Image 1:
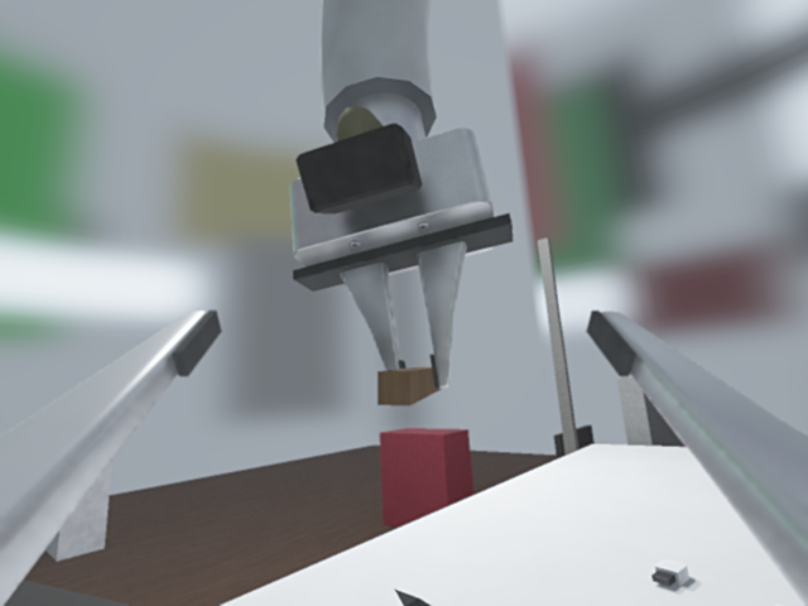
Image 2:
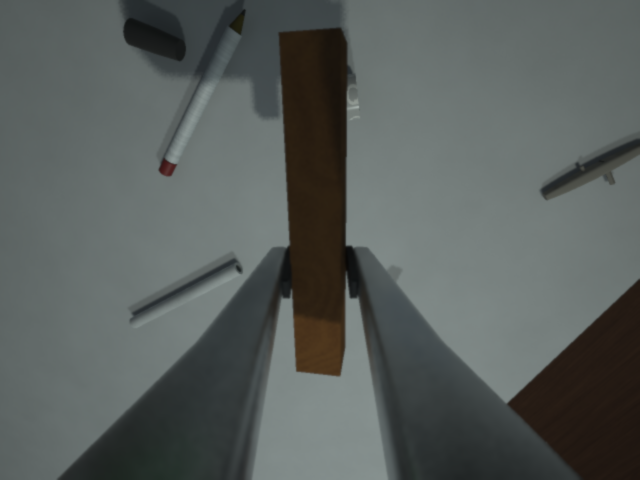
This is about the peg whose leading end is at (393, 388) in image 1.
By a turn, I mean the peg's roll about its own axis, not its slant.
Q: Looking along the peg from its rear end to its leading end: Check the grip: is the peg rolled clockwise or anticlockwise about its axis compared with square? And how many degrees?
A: 10° anticlockwise
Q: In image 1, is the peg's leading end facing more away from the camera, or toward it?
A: toward
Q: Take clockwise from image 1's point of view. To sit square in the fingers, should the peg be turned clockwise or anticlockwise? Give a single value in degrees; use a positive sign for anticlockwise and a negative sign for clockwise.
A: 10
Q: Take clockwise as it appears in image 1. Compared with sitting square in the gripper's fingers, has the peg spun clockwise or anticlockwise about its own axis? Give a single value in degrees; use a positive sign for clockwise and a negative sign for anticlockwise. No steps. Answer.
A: 10
